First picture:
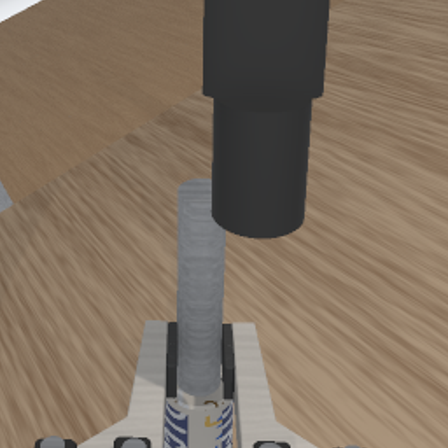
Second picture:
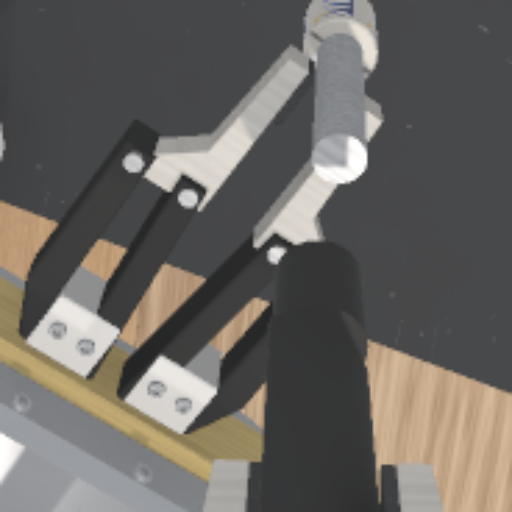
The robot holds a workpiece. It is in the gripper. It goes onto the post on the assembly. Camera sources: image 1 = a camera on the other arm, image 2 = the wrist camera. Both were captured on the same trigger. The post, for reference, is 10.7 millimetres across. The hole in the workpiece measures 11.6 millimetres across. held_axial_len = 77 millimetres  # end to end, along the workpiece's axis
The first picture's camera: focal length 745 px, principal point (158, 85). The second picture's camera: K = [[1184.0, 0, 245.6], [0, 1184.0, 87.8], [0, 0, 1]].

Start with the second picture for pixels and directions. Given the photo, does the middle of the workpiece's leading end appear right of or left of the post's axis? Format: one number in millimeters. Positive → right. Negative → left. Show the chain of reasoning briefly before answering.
Leading end at (318, 278), post at (339, 159)
Gap along the axis ≈ 7.5 mm
Pushed straight on, it lands at (318, 257)
Its miss has a component of 18.8 px left
Scale that way ≈ 5.07 px/mm
Offset = 18.8 / 5.07 = 3.7 mm
So: -3.7

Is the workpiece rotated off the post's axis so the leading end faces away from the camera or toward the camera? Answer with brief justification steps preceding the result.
Leading end at (318, 278)
50 mm back along its center line: (320, 441)
If it were straight, that would be at (312, 452)
The difference has a component of 11.6 px toward the camera
At about 5.04 px/mm, that's 11.6 / 5.04 = 2.3 mm
Its tail end leans asin(2.3 / 50) = 3° that way, so its leading end points away from the camera
So: away

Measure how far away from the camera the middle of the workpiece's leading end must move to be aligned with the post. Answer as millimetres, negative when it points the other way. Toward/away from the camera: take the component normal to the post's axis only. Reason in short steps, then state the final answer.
The second picture: leading end at (318, 278), post at (339, 159)
The first picture: leading end at (257, 214), post at (202, 190)
Let g be the gap along the axis, d the offset away from the second picture's camera, and s the offset to the right in the second picture
s ≈ -3.7 mm
In the second picture it looks 23.3 mm out along the axis: 0.46 g + 0.89 d + 0.02 s = 23.3
In the first picture it looks -4.2 mm out along the axis: 0.85 g - 0.42 d + 0.31 s = -4.2
Solving: g = 7.5 mm, d = 22.4 mm
So: -22.4

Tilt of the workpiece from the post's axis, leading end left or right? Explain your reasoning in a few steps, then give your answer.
Leading end at (318, 278)
50 mm back along its center line: (320, 441)
If it were straight, that would be at (312, 452)
The difference has a component of 8.7 px right
At about 6.38 px/mm, that's 8.7 / 6.38 = 1.4 mm
Its tail end leans asin(1.4 / 50) = 2° that way, so its leading end points left
So: left

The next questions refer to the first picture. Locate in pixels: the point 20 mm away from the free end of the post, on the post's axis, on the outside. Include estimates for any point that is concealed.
(204, 107)

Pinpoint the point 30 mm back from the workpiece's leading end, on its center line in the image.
(263, 62)

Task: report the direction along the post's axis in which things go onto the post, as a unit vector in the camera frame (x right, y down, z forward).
[0.01, 0.92, 0.40]

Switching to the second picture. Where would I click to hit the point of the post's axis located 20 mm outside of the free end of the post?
(339, 210)

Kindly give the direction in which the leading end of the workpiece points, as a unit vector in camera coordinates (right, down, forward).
[0.05, -0.36, 0.93]

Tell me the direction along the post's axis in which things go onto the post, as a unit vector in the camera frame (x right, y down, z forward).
[0.07, -0.40, 0.91]

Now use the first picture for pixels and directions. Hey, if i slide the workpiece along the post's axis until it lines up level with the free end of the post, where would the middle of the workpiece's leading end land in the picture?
(255, 248)

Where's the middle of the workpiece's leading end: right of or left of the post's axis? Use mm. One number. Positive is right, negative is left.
11.2

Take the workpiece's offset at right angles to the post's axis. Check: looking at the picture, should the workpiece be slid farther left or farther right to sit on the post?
Farther left
